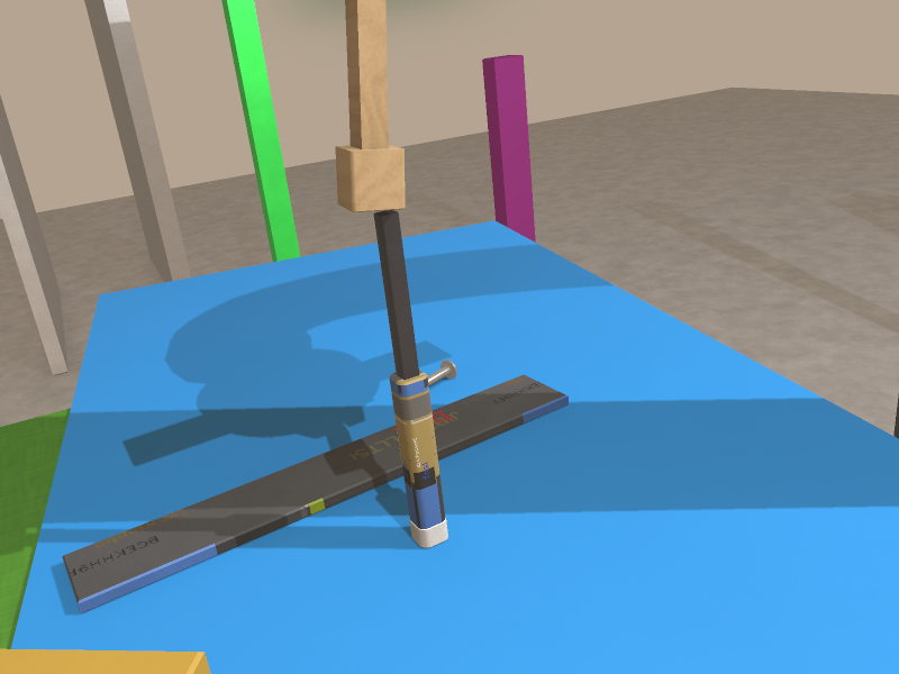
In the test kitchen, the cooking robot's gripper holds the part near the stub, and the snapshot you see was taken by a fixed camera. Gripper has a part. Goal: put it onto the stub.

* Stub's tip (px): (385,212)
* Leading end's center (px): (371,206)
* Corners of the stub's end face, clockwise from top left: (372,213), (390,209), (399,212), (381,216)
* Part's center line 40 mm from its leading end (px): (366,42)
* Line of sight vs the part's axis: 81°
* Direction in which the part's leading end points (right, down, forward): [0.00, 0.95, 0.32]
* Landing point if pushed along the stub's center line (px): (372,216)
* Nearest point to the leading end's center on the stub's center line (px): (384,203)

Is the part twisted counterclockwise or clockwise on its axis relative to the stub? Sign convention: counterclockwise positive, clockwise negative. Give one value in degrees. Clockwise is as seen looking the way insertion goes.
-7

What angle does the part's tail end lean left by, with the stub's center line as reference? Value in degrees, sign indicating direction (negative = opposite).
-6

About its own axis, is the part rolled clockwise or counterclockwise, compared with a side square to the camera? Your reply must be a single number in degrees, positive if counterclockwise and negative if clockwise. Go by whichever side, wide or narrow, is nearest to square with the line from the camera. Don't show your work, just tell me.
+18

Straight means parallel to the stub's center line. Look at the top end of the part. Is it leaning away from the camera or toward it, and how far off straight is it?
Away from the camera, 3 degrees

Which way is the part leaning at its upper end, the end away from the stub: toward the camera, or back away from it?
Back away from it

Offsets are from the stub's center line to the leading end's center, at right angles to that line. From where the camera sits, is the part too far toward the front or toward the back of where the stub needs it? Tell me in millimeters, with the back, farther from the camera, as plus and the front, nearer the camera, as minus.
-2 mm
